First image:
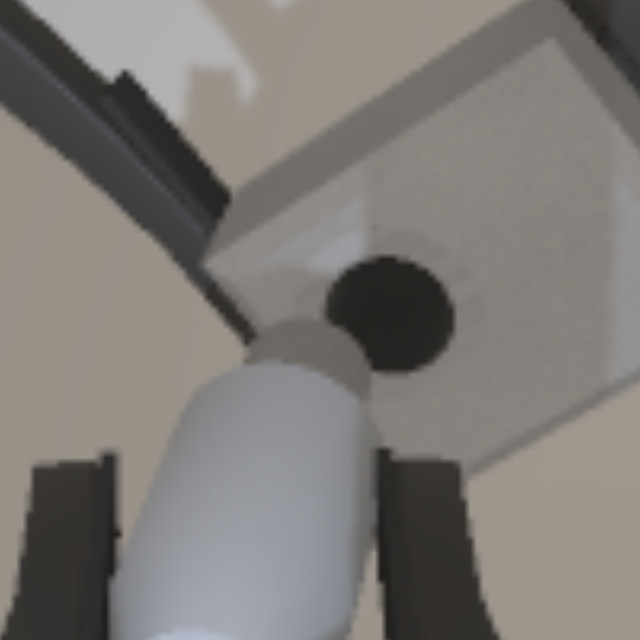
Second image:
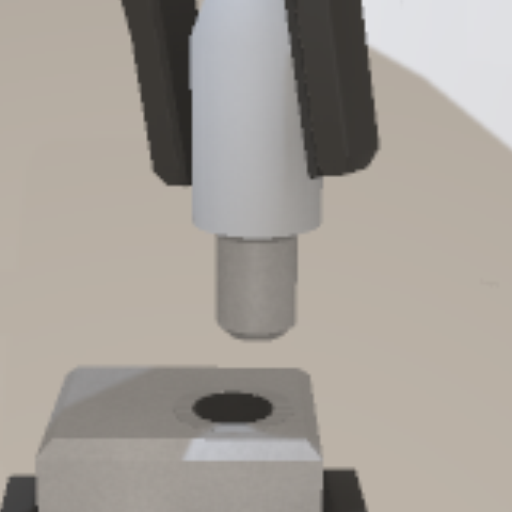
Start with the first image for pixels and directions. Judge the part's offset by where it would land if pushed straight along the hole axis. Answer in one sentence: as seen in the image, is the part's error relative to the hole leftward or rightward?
Its error is leftward.
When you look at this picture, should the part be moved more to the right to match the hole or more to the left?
right
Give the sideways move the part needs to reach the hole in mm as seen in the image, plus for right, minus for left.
+5 mm
